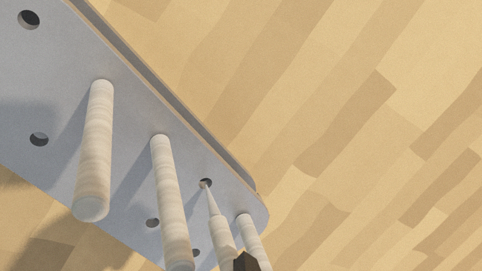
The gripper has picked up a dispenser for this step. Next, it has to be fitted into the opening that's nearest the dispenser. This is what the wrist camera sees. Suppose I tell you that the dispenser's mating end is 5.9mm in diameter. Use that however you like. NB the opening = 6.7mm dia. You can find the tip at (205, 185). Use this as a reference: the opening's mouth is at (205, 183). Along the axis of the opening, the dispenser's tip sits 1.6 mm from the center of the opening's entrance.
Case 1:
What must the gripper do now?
It's lined up and straight, so guide it straight in.
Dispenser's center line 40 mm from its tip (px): (224, 248)
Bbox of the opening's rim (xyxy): [198, 177, 212, 189]
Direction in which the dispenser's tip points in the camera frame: [-0.26, -0.50, 0.82]
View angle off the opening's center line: 39.2°
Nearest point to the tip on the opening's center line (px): (205, 185)
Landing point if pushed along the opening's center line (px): (205, 183)
